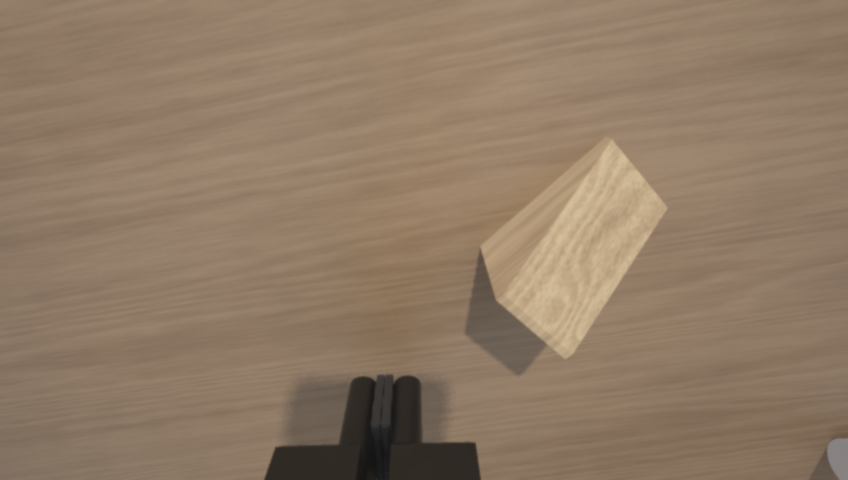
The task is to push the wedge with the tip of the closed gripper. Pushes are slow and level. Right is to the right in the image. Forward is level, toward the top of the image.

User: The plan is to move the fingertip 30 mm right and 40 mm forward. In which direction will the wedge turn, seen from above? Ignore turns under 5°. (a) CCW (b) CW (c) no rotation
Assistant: b
